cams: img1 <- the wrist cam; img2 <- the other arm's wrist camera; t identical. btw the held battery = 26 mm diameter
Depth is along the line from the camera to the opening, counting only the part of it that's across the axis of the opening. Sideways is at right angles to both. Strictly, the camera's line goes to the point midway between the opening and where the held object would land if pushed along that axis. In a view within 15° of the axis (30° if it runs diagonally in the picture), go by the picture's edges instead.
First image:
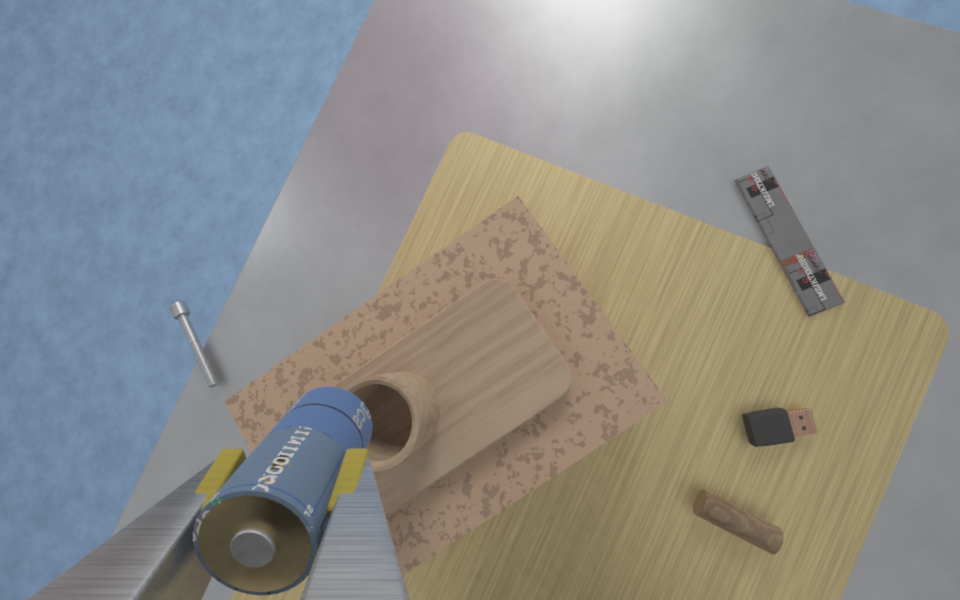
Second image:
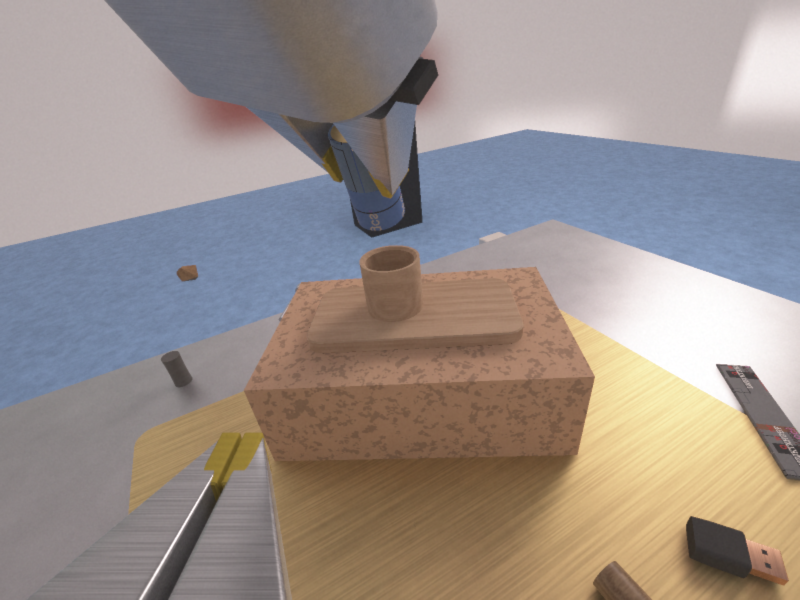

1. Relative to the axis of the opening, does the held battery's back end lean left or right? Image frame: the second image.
left
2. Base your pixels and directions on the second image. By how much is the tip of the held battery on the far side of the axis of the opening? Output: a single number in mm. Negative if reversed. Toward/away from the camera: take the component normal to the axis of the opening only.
6
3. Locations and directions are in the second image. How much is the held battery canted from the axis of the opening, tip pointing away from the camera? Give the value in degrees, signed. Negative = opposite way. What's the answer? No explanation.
20
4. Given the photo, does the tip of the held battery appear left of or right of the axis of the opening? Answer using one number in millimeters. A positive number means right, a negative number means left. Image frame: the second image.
-1
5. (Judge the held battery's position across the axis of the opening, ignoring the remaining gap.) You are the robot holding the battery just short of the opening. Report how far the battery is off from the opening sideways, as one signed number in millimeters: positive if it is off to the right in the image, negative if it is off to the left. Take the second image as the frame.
-1 mm
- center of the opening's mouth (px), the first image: (374, 423)
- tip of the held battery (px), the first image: (331, 424)
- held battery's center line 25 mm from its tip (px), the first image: (301, 472)
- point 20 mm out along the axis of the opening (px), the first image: (350, 433)
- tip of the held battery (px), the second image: (381, 214)
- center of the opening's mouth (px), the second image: (389, 258)
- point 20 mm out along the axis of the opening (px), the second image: (385, 224)
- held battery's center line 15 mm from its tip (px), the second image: (374, 191)
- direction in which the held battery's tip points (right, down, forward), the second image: [0.18, 0.59, 0.79]
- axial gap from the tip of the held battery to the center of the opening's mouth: 24 mm
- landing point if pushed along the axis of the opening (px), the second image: (386, 254)
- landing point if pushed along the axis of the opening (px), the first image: (362, 413)
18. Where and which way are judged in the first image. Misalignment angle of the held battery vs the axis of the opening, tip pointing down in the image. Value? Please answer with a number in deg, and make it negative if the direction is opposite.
-21
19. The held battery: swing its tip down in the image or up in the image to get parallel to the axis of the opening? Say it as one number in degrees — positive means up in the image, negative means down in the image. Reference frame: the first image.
-21
